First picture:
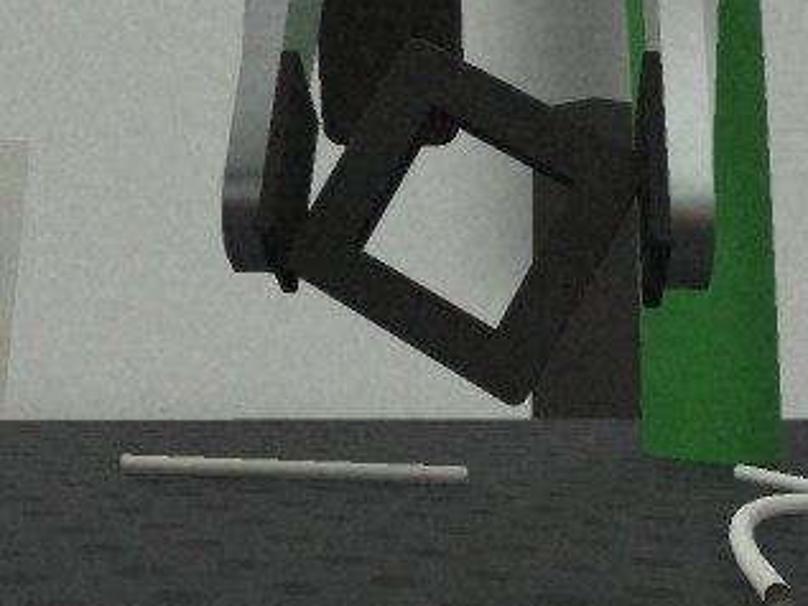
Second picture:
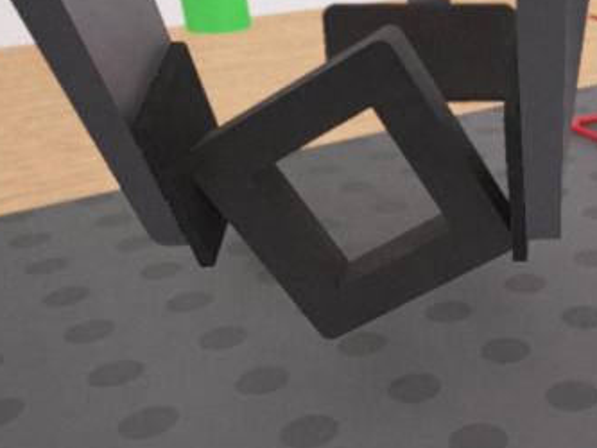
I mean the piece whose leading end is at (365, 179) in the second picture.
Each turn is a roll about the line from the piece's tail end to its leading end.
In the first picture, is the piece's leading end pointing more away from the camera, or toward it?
toward

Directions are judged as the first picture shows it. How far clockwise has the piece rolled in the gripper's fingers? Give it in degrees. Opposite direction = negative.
28

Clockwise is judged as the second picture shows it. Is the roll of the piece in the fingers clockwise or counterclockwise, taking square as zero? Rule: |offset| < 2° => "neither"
counterclockwise
